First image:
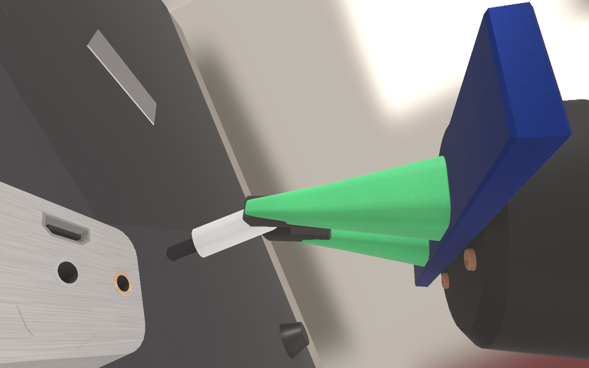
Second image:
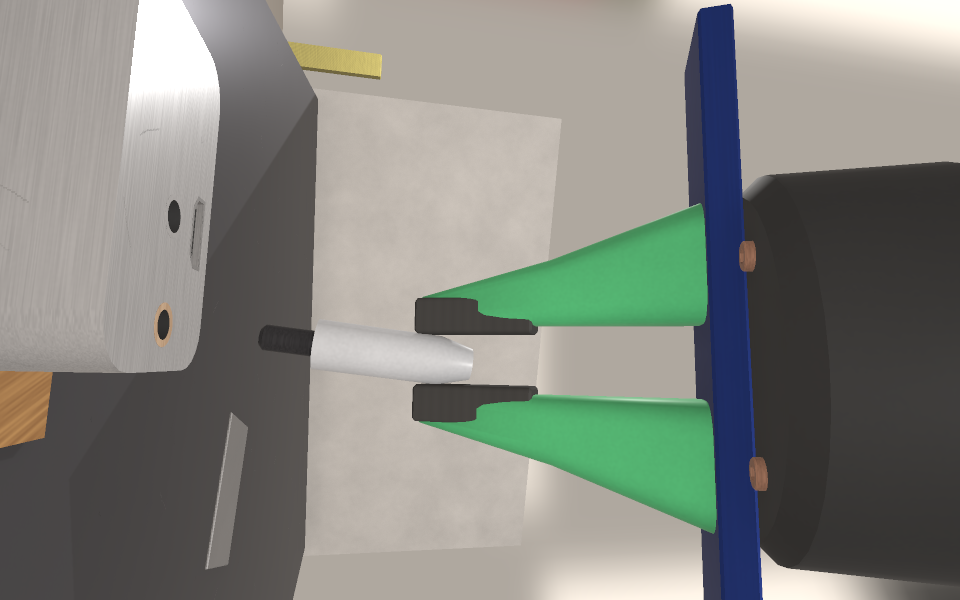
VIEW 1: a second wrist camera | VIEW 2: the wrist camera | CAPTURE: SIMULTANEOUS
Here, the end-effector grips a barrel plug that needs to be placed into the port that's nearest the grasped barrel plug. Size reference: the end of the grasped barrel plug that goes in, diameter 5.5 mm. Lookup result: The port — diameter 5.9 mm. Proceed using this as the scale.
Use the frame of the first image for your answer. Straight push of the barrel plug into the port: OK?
Not yet. Tilt the barrel plug's rear end 4 deg up in the image and 5 deg closer to the camera, pivoting on its tip. Shift the barrel plug 2.1 mm down in the image and 2.9 mm closer to the camera. Then push it straight in.
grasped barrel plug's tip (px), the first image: (169, 254)
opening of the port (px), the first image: (123, 283)
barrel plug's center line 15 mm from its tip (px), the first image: (209, 238)
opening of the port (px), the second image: (163, 324)
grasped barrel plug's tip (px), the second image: (261, 336)
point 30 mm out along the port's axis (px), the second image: (324, 330)
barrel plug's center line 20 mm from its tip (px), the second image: (359, 349)
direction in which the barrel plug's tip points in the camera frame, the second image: [-0.97, -0.15, -0.17]
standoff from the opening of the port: 17.3 mm
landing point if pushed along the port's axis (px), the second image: (169, 333)
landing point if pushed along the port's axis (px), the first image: (125, 275)
